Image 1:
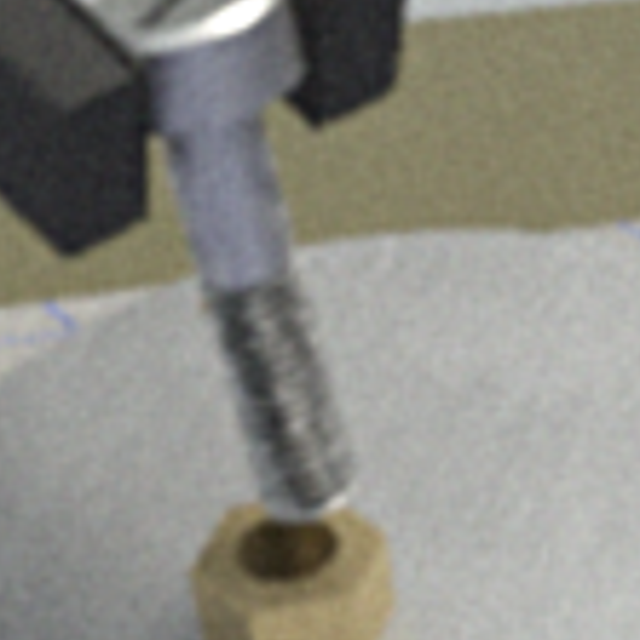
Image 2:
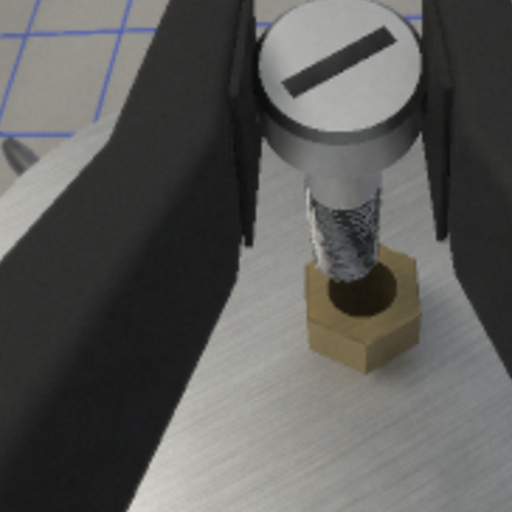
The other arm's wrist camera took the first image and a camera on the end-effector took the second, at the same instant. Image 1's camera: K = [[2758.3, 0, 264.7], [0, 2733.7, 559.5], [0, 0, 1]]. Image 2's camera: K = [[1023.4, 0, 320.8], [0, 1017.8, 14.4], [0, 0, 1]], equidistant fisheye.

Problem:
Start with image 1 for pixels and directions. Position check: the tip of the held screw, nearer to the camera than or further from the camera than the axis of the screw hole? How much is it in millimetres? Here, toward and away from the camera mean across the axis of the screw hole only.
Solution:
Nearer, 1 mm

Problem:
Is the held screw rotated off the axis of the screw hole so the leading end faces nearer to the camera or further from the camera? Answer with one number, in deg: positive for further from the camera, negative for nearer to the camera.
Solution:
-8

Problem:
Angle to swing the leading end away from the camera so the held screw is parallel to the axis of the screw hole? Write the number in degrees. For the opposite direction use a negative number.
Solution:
8

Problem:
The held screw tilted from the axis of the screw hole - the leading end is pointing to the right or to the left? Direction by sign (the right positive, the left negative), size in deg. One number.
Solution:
5

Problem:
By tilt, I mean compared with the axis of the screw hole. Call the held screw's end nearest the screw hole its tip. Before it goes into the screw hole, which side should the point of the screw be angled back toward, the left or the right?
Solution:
It should be angled back toward the left.

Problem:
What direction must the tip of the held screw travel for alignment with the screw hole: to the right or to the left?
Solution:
Left
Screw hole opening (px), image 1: (286, 548)
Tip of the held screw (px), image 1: (310, 493)
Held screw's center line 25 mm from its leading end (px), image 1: (249, 272)
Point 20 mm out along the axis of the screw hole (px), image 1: (258, 390)
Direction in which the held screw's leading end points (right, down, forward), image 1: [0.23, 0.82, 0.52]
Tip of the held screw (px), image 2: (345, 252)
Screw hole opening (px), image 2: (362, 287)
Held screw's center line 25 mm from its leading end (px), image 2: (343, 179)
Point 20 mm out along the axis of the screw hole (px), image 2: (362, 215)
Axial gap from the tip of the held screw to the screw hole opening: 7 mm
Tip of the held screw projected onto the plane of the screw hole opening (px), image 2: (345, 276)
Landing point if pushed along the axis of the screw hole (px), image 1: (319, 546)
